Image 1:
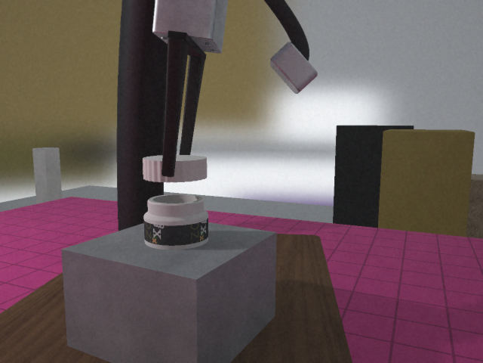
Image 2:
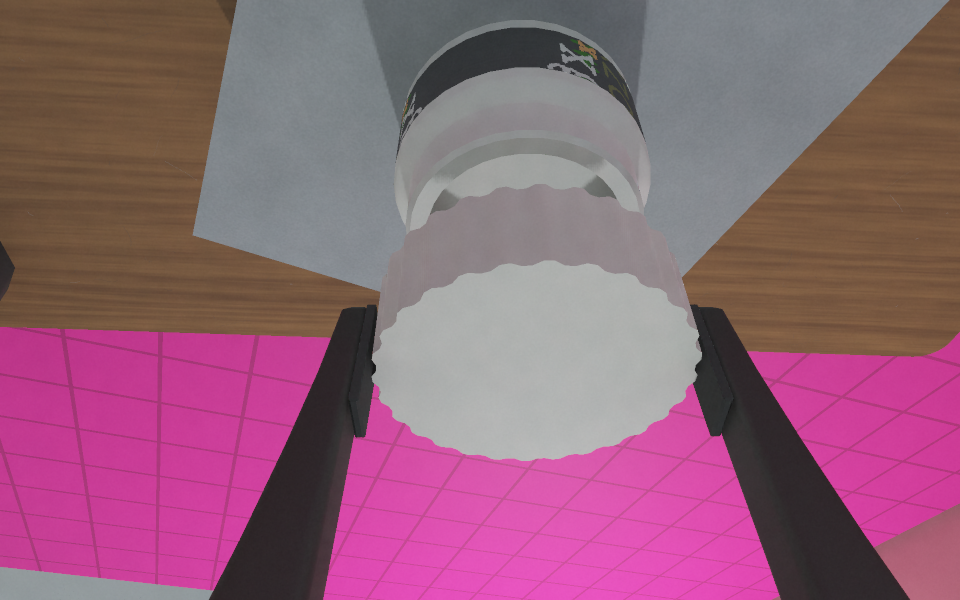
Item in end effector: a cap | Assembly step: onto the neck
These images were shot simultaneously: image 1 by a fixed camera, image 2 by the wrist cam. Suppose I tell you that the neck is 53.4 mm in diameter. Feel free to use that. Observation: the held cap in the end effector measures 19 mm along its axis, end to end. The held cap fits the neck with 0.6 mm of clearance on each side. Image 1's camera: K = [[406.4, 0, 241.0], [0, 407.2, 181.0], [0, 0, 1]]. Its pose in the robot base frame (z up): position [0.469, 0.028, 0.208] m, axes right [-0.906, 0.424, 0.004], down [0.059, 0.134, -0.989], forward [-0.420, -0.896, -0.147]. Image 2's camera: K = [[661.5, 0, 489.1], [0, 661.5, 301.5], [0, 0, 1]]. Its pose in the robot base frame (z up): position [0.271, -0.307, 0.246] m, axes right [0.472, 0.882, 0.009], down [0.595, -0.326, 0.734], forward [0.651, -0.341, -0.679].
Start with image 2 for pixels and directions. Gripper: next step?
It's lined up and straight, so push it straight on.
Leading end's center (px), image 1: (175,177)
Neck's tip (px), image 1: (176,198)
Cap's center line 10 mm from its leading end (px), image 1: (175,167)
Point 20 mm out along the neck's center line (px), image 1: (175,178)
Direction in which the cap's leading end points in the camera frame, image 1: [-0.01, 0.99, 0.16]
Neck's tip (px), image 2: (524,235)
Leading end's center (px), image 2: (529,303)
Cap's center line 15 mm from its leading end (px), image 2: (534,361)
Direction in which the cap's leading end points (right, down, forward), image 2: [-0.02, -0.73, 0.68]
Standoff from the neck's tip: 20.5 mm
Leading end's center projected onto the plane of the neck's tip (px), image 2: (524,236)
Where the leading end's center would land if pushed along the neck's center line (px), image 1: (176,198)
